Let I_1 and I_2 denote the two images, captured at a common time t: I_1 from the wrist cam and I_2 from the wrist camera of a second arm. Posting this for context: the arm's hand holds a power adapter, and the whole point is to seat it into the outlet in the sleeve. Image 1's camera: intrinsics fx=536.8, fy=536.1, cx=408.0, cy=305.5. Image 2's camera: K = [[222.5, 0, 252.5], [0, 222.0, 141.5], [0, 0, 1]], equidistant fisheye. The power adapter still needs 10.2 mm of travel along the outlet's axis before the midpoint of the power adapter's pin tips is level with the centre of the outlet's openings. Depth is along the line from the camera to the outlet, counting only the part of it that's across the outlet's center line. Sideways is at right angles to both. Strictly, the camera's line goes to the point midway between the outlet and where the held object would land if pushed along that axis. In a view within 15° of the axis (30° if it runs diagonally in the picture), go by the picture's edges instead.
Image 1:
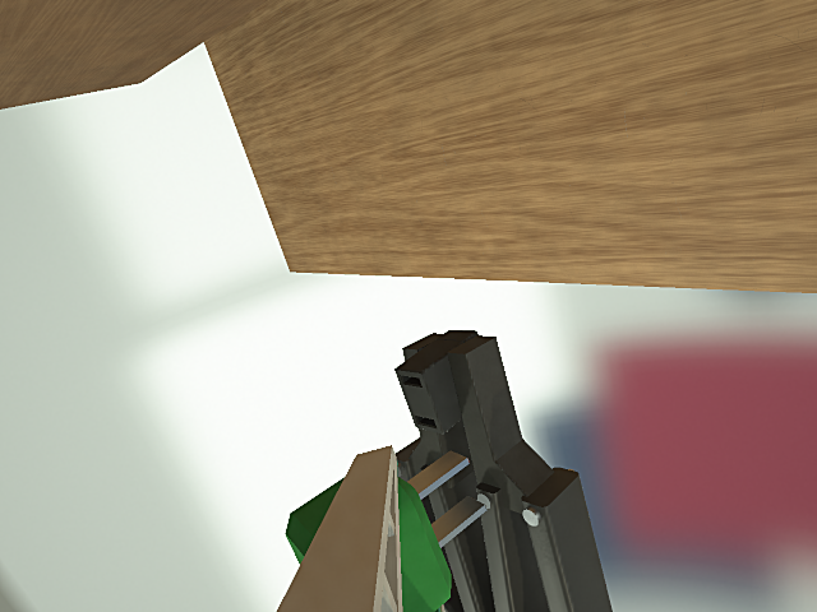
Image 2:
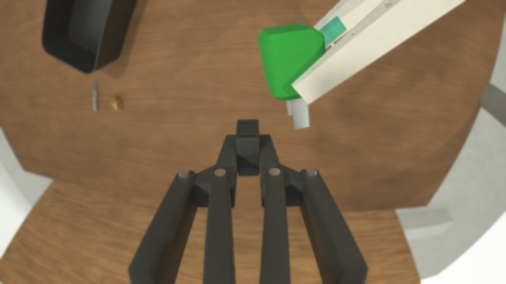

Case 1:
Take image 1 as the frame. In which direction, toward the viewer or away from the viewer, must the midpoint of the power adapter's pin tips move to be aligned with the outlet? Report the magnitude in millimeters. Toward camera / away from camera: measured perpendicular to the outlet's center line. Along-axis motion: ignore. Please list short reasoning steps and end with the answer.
Image 1: tip at (469, 479), outlet at (418, 401)
Image 2: tip at (298, 120), outlet at (247, 128)
Let g be the gap along the axis, d the offset away from image 1's camera, and s the offset downward in image 1
s ≈ 22.2 mm
In image 1 it looks 1.5 mm out along the axis: 0.85 g + 0.53 d - 0.05 s = 1.5
In image 2 it looks 2.9 mm out along the axis: 0.86 g - 0.3 d - 0.42 s = 2.9
Solving: g = 10.2 mm, d = -11.5 mm
Answer: away, 11.5 mm
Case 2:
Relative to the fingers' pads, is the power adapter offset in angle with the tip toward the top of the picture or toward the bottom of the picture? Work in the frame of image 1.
up
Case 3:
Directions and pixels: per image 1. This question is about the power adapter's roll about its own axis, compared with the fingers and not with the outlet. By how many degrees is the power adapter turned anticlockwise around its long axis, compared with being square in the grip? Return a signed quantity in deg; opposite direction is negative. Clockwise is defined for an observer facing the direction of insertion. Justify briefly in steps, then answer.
Across its tip, its midline runs from (459, 453) to (479, 504)
Square in the fingers, that would run from (460, 453) to (479, 504)
So it's rolled about 0°
Answer: 0
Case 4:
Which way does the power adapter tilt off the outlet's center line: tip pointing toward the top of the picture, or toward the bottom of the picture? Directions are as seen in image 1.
down
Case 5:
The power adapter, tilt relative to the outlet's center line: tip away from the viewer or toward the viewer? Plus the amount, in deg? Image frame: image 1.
toward, 9 deg
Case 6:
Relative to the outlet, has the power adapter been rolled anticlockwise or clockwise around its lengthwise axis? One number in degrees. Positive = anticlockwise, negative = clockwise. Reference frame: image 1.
3
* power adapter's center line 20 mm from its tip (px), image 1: (400, 532)
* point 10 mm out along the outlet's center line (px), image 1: (392, 422)
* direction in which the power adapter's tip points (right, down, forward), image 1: [0.79, -0.42, 0.46]
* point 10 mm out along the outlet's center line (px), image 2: (247, 110)
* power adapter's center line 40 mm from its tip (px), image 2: (286, 28)
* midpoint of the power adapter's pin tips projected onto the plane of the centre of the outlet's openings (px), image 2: (295, 139)
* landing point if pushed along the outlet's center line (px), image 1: (495, 453)
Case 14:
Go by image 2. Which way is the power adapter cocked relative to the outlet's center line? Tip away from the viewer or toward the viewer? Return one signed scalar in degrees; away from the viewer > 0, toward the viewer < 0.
1
